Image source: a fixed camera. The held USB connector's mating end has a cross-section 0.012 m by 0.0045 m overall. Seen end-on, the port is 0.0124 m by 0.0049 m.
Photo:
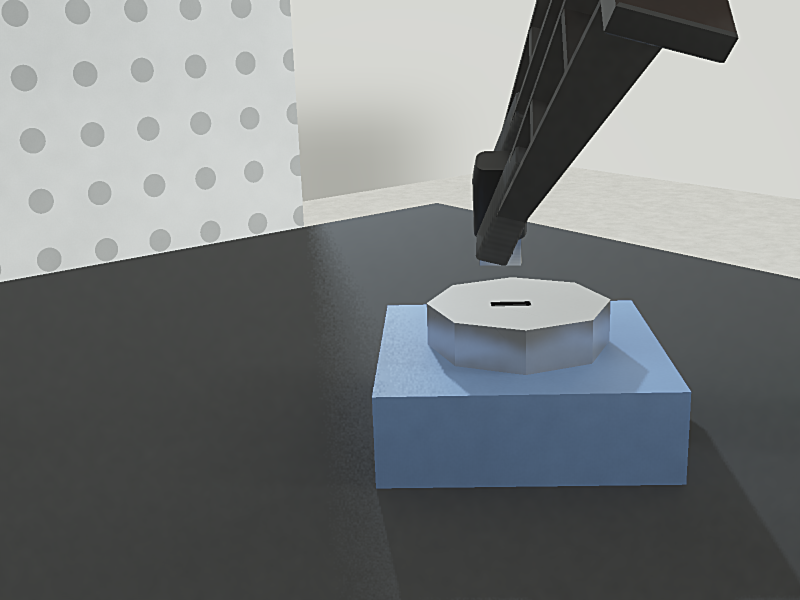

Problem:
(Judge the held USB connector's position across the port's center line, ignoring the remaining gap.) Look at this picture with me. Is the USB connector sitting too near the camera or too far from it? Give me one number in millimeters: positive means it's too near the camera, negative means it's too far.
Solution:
+16.0 mm
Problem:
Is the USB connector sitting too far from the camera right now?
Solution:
No
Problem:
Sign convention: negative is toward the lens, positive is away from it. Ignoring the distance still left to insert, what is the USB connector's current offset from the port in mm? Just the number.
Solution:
-16.0
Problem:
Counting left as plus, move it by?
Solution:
-3.1 mm
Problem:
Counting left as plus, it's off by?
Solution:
3.1 mm
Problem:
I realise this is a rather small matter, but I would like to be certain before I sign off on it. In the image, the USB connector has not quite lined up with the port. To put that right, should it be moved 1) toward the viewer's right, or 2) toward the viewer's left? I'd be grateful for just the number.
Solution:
1
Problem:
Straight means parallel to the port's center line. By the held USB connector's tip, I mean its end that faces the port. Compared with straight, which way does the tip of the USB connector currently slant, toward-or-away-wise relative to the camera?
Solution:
Away from the camera
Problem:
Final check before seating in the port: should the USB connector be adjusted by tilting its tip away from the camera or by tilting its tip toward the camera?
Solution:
It should be adjusted by tilting its tip 31° toward the camera.
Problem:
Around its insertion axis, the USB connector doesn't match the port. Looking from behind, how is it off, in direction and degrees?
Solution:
Clockwise by 4°
